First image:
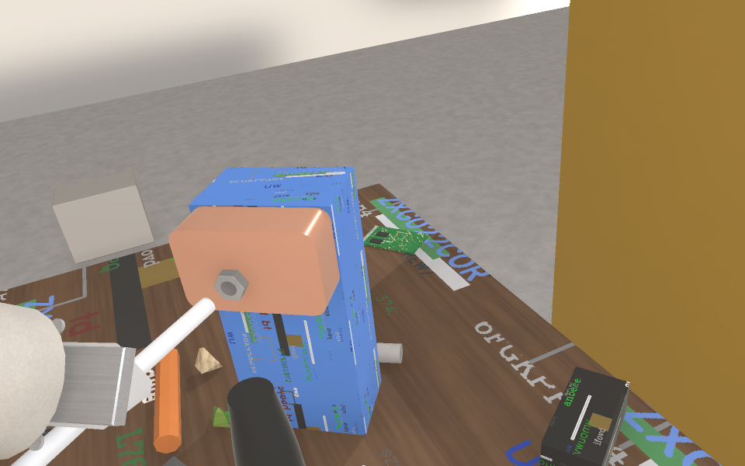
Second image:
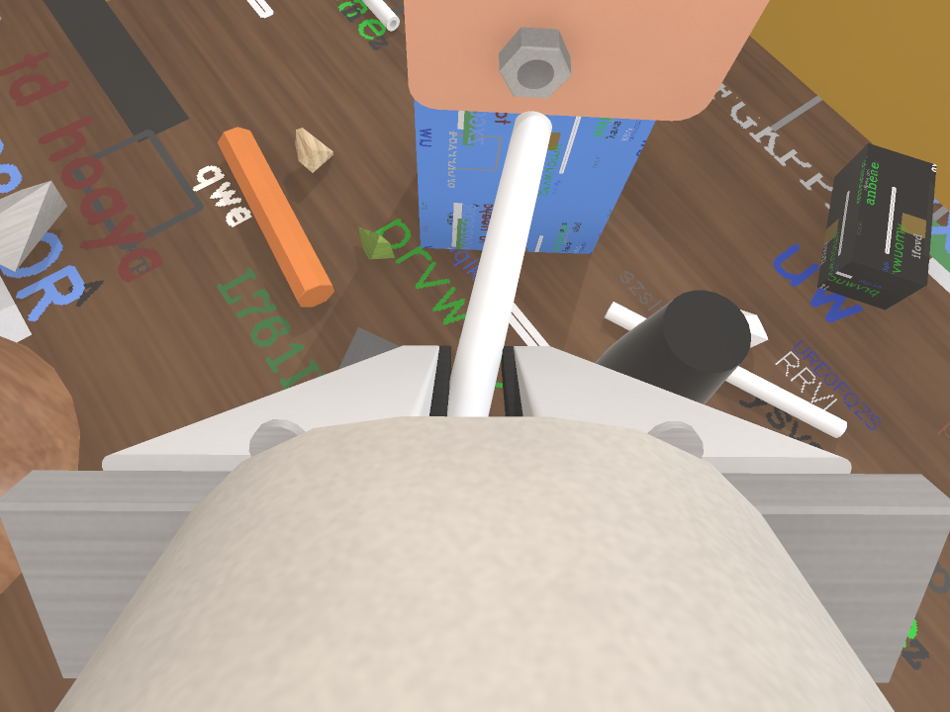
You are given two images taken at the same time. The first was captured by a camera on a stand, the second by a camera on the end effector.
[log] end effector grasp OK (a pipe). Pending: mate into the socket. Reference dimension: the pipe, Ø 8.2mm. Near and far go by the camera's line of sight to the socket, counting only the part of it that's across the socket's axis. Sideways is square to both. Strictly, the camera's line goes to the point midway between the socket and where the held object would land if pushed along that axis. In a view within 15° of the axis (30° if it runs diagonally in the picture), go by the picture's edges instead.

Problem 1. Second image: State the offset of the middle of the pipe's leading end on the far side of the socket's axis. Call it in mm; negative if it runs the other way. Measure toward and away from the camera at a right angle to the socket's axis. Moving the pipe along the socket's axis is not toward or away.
-3.5
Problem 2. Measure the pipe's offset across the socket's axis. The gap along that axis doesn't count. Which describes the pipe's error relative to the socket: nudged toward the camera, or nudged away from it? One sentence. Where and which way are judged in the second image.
It's nudged toward the camera.
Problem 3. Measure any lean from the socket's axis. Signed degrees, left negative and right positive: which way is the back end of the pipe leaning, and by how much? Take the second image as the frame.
-12°
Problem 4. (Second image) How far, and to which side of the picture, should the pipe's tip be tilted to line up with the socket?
12° to the left
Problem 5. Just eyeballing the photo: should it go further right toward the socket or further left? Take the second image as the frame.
It should go further right.
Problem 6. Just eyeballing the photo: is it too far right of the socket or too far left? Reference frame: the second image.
It's too far left.
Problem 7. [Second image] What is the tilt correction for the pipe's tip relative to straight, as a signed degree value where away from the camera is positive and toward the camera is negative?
-3°
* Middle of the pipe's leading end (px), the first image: (208, 304)
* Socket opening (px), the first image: (228, 288)
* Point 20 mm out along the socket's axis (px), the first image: (210, 313)
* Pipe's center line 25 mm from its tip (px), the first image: (172, 336)
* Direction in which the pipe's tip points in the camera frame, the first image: [0.42, -0.47, 0.77]
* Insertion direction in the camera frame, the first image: [0.22, -0.50, 0.84]
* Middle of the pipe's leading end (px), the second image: (533, 125)
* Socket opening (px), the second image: (535, 74)
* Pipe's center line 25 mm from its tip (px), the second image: (511, 219)
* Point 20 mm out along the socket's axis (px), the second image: (538, 143)
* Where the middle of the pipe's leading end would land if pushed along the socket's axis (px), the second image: (530, 63)
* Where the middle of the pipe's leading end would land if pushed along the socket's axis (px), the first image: (224, 283)
